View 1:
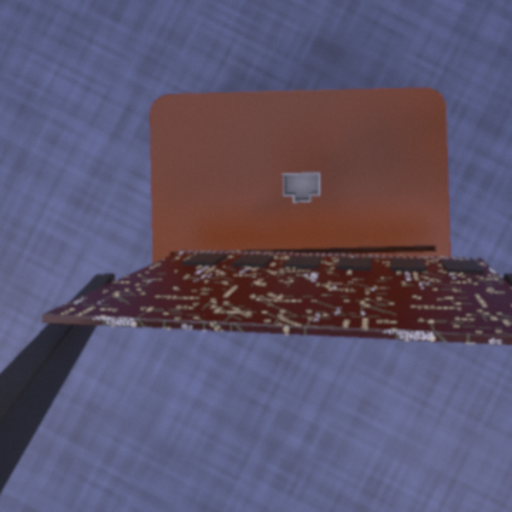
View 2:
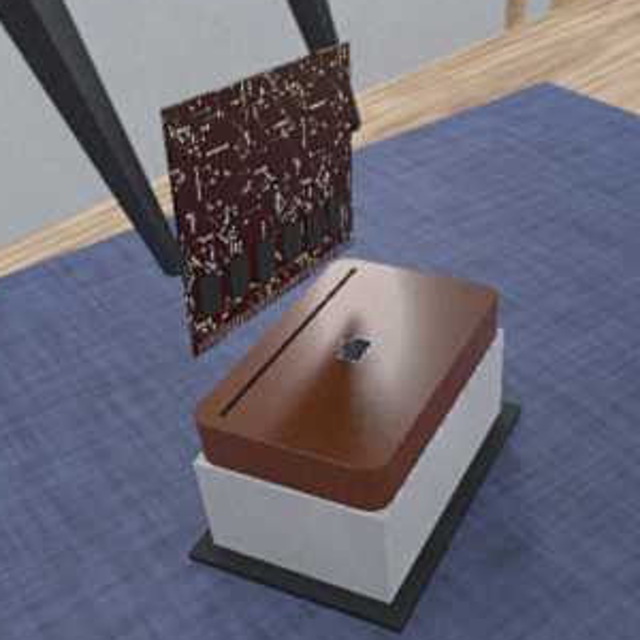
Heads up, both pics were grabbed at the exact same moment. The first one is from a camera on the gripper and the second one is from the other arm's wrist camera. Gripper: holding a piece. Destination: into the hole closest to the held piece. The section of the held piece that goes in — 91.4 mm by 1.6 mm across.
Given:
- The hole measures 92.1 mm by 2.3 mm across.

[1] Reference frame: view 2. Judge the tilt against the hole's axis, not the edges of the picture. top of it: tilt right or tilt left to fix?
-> left
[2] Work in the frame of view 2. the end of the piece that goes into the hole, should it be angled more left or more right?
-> right
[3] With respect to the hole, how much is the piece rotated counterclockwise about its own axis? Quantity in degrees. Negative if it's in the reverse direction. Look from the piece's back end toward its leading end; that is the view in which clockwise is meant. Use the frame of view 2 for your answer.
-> -1
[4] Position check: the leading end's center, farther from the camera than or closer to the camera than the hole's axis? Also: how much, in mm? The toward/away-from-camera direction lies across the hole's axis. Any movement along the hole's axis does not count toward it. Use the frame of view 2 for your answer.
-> closer, 7.1 mm
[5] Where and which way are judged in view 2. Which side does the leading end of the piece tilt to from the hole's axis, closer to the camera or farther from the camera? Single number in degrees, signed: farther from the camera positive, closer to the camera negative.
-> -6
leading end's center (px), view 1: (325, 256)
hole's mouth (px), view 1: (303, 251)
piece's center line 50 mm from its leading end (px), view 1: (300, 302)
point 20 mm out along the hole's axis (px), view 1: (302, 263)
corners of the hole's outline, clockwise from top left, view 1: (174, 251), (431, 245), (431, 251), (174, 258)
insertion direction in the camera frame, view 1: [0.00, 0.02, 1.00]
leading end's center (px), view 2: (282, 295)
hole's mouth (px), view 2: (295, 334)
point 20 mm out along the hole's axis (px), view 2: (287, 283)
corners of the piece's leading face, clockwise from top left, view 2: (197, 353), (346, 247), (350, 248), (202, 355)
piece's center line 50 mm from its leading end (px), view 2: (271, 134)
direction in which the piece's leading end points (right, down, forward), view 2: [-0.01, 0.82, 0.57]
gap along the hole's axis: 20.4 mm
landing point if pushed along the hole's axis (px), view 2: (290, 347)
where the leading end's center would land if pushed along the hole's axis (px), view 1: (323, 244)
